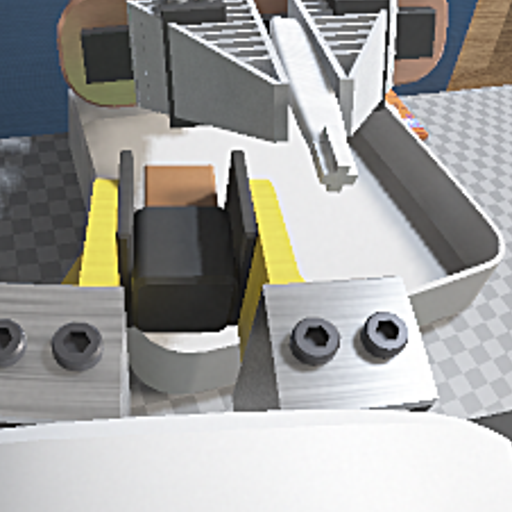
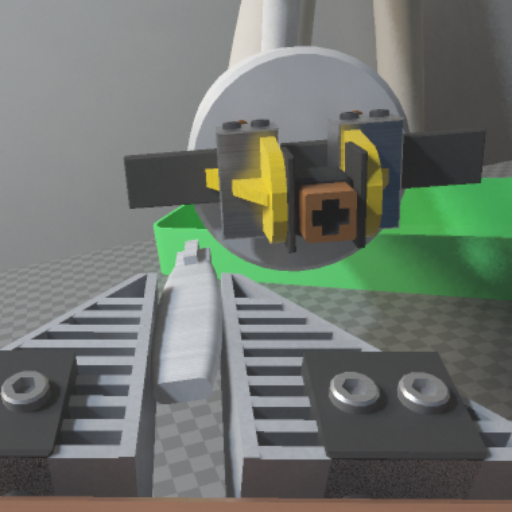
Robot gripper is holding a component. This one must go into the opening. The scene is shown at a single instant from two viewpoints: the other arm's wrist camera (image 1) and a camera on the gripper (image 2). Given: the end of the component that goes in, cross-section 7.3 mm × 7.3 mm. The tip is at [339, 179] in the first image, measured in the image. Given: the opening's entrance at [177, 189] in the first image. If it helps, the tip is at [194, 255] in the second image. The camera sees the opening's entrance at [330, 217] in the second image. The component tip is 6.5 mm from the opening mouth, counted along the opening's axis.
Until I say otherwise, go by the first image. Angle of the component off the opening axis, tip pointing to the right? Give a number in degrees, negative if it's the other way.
0
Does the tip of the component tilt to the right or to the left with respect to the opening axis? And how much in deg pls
0 degrees
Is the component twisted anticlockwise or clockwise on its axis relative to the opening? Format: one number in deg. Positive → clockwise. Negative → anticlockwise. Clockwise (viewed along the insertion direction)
-6
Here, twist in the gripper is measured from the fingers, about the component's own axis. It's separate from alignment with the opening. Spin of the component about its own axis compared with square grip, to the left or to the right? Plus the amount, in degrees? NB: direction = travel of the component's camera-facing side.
10 degrees right
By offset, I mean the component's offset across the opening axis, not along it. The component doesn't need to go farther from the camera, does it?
No, it doesn't.
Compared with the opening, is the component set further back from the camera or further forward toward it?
Further back
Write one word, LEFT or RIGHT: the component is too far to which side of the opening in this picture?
RIGHT
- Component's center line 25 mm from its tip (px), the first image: [312, 99]
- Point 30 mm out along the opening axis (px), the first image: [172, 85]
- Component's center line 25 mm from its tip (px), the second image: [190, 296]
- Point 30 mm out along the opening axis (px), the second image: [361, 258]
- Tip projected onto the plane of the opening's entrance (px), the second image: [195, 246]
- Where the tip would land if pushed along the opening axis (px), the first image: [347, 205]
